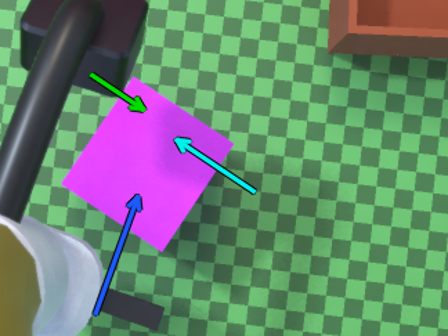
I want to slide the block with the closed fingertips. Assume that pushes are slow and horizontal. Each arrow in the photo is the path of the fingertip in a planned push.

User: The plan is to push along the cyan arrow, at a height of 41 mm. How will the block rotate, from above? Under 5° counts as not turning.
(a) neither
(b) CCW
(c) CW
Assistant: b

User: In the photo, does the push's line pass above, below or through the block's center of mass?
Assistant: Above it

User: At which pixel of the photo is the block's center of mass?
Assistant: (148, 168)

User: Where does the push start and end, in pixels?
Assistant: From (253, 191) to (177, 140)
